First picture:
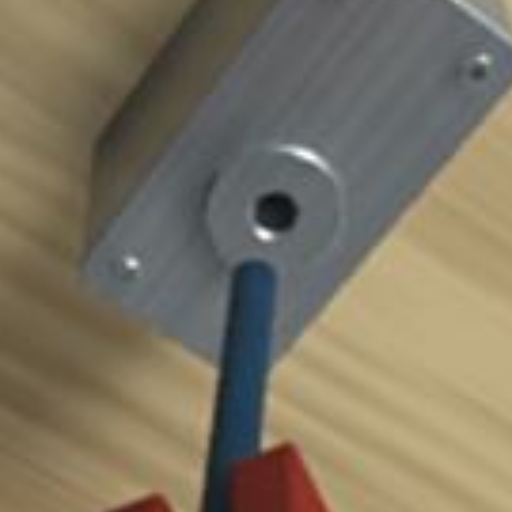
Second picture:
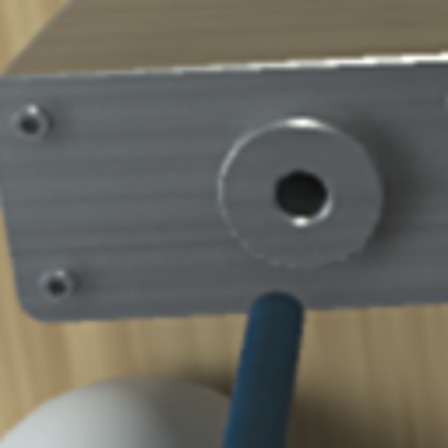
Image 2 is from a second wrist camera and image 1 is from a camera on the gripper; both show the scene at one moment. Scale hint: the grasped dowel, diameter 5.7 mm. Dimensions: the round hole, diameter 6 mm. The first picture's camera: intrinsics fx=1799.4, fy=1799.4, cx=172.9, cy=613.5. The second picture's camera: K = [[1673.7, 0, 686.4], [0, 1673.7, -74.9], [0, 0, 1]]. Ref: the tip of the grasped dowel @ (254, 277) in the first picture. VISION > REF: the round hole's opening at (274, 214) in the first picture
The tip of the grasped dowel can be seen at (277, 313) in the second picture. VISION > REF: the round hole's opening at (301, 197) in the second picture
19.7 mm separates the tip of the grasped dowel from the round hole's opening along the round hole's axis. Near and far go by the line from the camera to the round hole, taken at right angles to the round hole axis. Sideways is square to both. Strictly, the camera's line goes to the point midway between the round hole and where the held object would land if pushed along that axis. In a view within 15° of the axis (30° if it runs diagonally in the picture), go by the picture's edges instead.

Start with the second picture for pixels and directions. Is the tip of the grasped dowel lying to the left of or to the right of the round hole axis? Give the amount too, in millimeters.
right, 2.2 mm
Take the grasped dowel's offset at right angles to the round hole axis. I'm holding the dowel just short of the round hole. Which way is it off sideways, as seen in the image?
Right.
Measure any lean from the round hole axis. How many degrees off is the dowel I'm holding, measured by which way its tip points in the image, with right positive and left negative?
-6°
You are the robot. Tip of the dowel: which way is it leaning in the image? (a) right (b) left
b
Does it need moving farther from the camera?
No.
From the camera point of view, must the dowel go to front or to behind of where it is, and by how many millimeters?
To front, 2.5 mm
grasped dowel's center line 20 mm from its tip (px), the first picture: (243, 369)
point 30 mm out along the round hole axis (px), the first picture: (283, 326)
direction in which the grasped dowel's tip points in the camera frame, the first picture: [0.10, -0.66, 0.74]
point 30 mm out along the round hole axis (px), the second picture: (242, 339)
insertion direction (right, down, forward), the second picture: [-0.03, -0.30, 0.95]
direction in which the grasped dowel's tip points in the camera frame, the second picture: [-0.14, -0.32, 0.94]
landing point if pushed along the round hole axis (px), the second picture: (311, 222)
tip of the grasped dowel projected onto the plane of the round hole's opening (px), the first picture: (251, 206)
